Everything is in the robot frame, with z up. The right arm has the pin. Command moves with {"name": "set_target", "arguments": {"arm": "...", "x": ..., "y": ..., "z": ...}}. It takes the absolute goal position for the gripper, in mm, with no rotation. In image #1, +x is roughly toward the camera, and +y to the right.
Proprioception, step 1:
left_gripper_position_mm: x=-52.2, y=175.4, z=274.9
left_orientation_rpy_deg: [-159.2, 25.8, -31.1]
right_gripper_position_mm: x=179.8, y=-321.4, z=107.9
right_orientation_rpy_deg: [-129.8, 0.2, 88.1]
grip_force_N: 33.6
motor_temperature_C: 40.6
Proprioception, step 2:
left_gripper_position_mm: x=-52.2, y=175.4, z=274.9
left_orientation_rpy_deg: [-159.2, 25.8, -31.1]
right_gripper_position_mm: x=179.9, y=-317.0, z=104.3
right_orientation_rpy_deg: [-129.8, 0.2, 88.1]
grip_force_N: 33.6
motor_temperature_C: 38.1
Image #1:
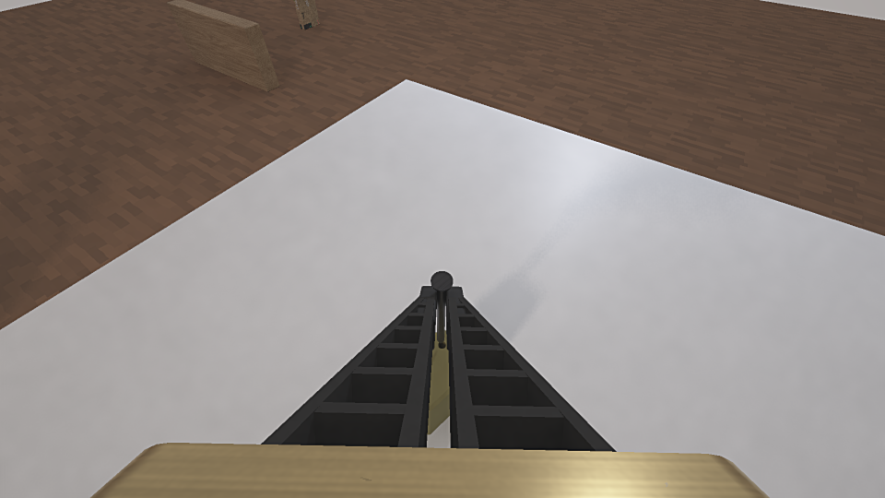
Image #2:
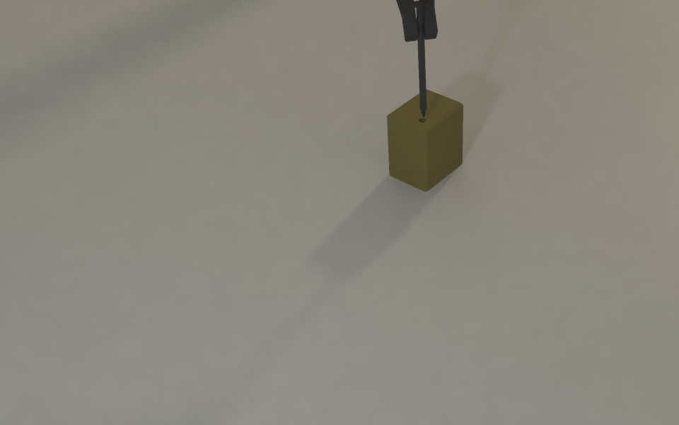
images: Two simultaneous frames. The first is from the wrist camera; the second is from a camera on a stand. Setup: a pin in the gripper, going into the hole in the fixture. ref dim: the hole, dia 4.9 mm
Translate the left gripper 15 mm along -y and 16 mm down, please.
{"name": "set_target", "arguments": {"arm": "left", "x": -52.2, "y": 160.4, "z": 258.9}}
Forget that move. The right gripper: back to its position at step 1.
{"name": "set_target", "arguments": {"arm": "right", "x": 179.8, "y": -321.4, "z": 107.9}}
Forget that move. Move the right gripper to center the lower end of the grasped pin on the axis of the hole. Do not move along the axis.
{"name": "set_target", "arguments": {"arm": "right", "x": 180.1, "y": -316.2, "z": 104.3}}
